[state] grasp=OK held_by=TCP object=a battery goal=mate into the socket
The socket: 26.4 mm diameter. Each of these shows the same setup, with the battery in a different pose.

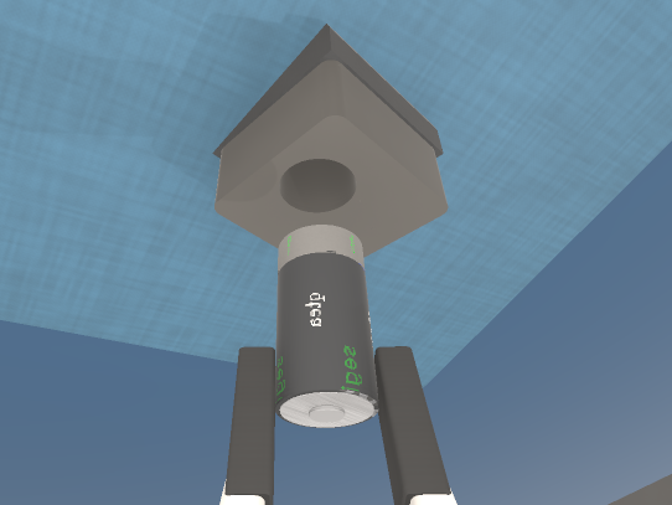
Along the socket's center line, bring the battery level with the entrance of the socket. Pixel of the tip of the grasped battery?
(317, 187)

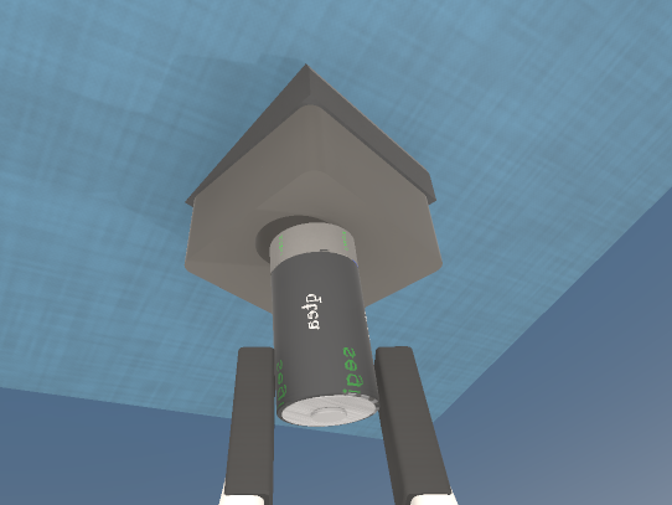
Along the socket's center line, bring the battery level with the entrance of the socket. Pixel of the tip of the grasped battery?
(311, 244)

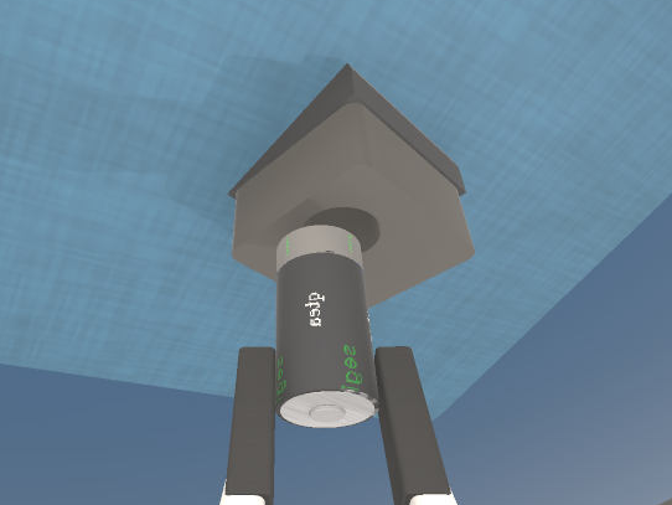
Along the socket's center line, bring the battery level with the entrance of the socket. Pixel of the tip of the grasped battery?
(317, 226)

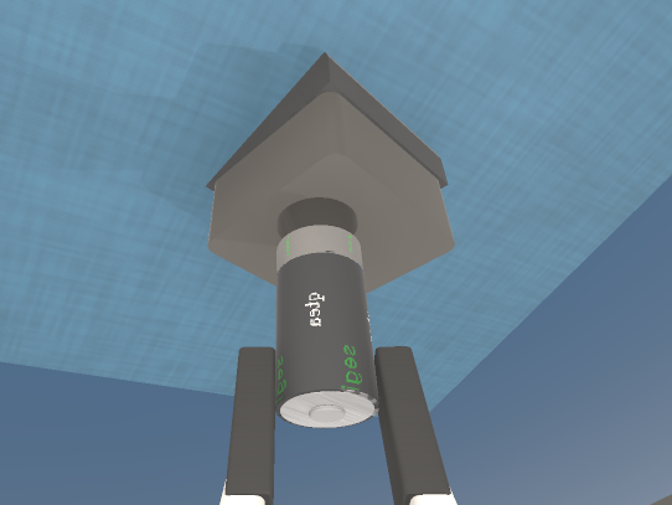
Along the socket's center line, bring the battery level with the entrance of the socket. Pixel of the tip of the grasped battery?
(317, 225)

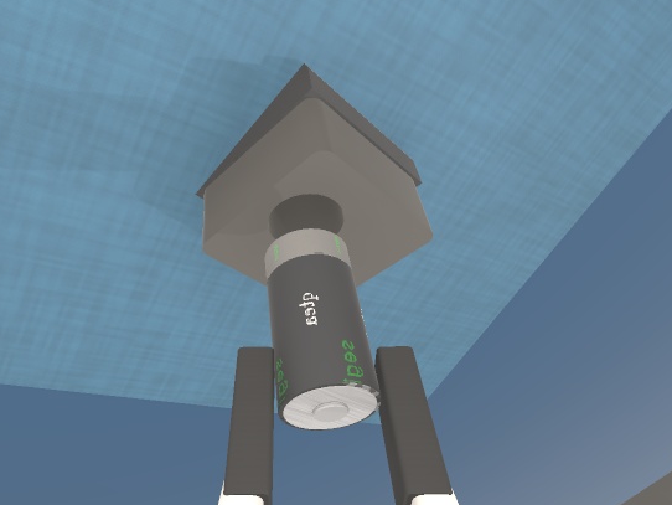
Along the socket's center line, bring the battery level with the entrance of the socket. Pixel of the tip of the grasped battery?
(300, 213)
